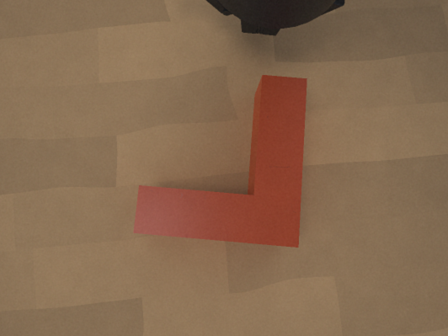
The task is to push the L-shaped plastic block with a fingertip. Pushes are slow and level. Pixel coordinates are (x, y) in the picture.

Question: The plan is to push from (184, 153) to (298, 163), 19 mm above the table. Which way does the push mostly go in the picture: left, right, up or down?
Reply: right

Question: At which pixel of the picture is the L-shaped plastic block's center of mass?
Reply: (243, 182)

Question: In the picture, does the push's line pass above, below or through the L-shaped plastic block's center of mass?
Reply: Above it

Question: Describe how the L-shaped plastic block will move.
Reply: It slides, and turns clockwise by about 15° (seen from above).
